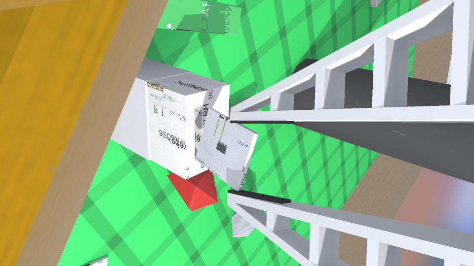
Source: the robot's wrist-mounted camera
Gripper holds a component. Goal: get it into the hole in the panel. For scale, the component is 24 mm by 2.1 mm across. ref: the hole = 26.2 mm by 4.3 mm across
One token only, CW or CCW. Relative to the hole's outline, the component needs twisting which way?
CCW
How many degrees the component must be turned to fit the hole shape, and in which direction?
16° counterclockwise
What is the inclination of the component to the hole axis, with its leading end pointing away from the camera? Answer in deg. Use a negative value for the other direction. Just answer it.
10
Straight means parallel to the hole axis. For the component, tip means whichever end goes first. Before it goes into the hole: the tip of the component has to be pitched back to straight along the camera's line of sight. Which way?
Toward the lens
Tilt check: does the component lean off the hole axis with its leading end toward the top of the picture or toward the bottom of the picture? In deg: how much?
up, 6°
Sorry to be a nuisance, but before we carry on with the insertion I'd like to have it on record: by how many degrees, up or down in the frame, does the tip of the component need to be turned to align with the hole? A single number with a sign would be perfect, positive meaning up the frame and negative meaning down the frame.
-6°
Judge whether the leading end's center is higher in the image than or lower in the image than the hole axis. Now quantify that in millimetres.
higher, 0.7 mm
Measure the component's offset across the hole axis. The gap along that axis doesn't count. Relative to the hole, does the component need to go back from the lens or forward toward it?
Back from the lens, 5.6 mm.
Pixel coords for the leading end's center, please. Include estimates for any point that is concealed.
(203, 133)
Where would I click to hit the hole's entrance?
(198, 133)
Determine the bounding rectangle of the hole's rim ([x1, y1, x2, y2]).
[195, 106, 202, 159]
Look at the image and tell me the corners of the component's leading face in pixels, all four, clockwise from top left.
(208, 107), (212, 108), (198, 158), (194, 158)
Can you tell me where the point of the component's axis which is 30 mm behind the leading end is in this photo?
(244, 161)
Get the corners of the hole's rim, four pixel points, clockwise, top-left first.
(195, 108), (202, 106), (202, 157), (195, 159)
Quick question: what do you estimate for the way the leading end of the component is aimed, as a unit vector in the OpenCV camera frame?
[-0.59, -0.34, 0.73]
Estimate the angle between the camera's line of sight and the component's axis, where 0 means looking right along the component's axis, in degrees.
39°
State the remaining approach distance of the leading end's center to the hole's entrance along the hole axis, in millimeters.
7.5 mm
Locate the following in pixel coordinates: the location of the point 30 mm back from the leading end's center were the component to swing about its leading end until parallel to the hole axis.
(256, 156)
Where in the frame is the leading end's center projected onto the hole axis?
(210, 138)
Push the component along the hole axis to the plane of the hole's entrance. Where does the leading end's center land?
(192, 129)
